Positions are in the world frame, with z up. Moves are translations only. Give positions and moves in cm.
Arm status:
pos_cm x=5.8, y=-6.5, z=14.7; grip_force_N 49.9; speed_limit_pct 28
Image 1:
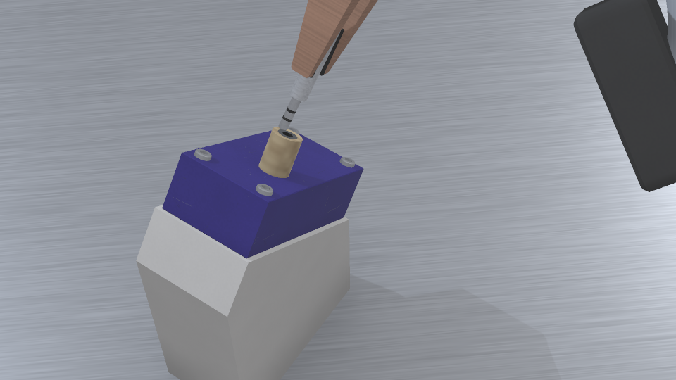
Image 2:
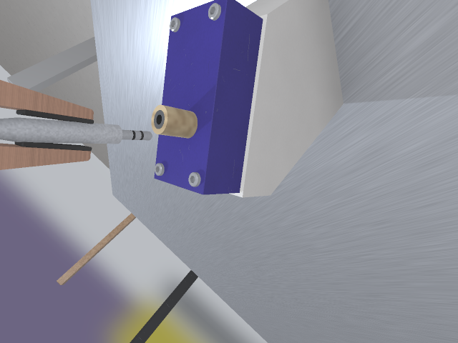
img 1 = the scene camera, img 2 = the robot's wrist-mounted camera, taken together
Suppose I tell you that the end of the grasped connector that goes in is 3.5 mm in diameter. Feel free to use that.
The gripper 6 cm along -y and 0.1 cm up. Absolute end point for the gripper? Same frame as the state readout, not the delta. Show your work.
Now at x=5.8, y=-6.5, z=14.7
Move by x=0.0, y=-6.0, z=0.1
x: 5.8 + 0.0 = 5.8
y: -6.5 - 6.0 = -12.5
z: 14.7 + 0.1 = 14.8
=> x=5.8, y=-12.5, z=14.8

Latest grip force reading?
49.9 N
